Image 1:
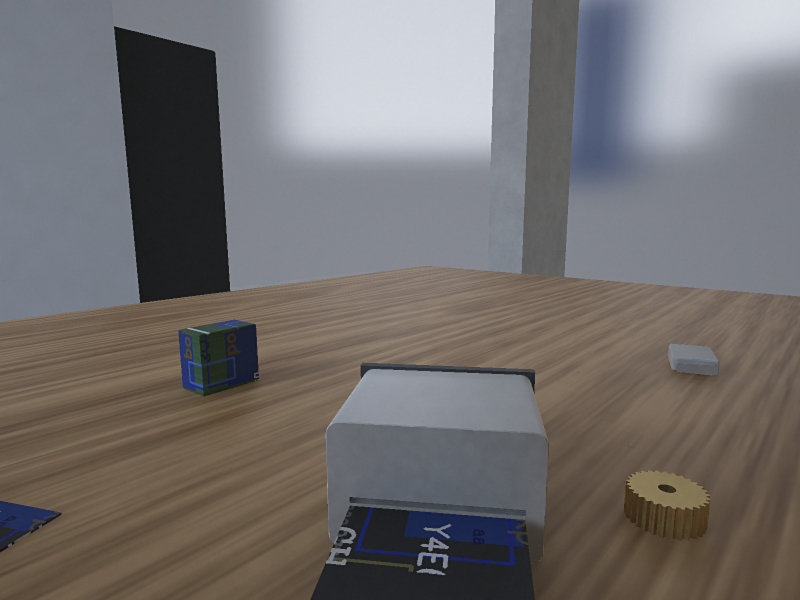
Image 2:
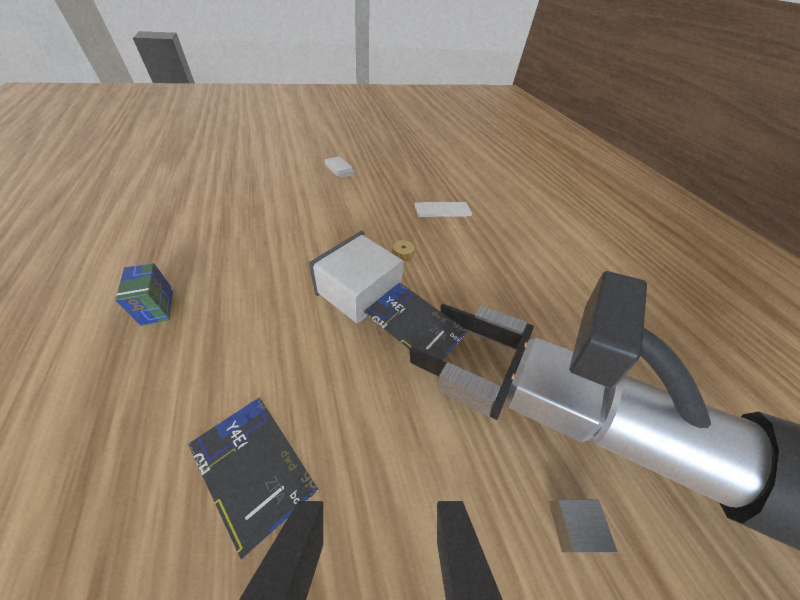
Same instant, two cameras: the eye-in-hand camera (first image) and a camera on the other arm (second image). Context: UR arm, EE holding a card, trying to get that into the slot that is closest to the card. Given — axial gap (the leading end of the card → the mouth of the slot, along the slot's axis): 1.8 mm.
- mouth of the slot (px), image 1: (436, 506)
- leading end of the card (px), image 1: (435, 513)
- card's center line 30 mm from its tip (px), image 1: (424, 584)
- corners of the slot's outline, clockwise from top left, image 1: (350, 497), (525, 510), (525, 516), (350, 502)
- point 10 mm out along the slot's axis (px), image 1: (433, 525)
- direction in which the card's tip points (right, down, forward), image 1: [0.15, -0.22, 0.96]
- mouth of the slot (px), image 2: (380, 294)
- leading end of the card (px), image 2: (382, 296)
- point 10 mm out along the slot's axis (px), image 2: (388, 299)
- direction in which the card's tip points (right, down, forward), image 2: [-0.76, -0.57, 0.33]
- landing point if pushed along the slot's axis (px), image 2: (380, 295)
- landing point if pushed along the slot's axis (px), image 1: (436, 510)

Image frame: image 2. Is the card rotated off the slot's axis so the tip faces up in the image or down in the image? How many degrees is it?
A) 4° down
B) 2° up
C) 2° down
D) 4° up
B

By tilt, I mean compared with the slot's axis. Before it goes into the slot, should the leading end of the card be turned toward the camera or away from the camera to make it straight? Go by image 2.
away

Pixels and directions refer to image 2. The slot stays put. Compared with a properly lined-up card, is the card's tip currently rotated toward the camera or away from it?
The tip is rotated 2° toward the camera.

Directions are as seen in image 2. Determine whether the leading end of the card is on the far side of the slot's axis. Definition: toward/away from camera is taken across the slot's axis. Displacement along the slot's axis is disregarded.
yes

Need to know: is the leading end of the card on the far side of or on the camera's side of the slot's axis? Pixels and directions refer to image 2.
far side
